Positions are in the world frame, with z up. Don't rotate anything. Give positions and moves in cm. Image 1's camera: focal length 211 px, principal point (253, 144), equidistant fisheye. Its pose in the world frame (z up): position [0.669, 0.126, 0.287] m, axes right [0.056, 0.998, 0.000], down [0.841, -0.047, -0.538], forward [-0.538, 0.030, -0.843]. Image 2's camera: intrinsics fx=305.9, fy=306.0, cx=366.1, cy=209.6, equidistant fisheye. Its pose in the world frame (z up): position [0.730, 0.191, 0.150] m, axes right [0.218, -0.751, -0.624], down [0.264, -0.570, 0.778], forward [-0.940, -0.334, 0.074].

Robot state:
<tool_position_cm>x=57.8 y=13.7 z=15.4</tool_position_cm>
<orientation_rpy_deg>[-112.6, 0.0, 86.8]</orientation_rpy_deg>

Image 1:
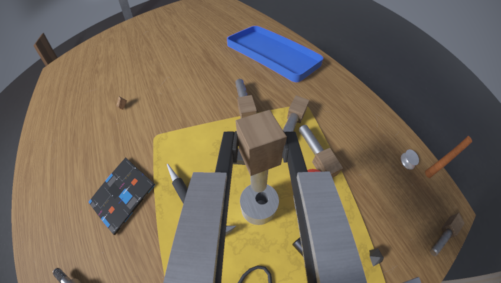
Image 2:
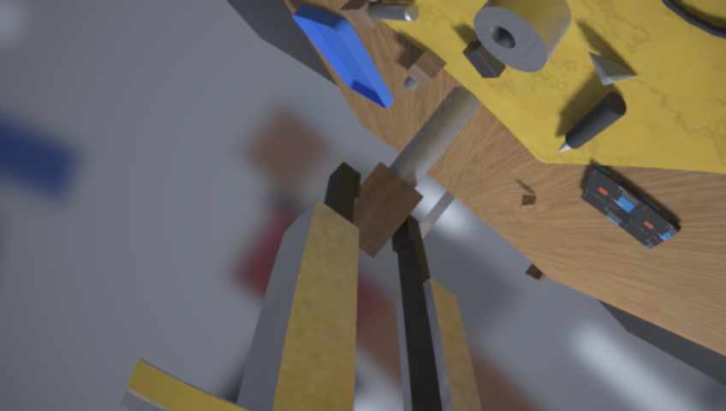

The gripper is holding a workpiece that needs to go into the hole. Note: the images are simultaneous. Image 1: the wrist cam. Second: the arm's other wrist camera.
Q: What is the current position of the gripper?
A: x=57.8 y=13.7 z=15.4
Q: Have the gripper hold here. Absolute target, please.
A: x=57.8 y=13.7 z=15.4
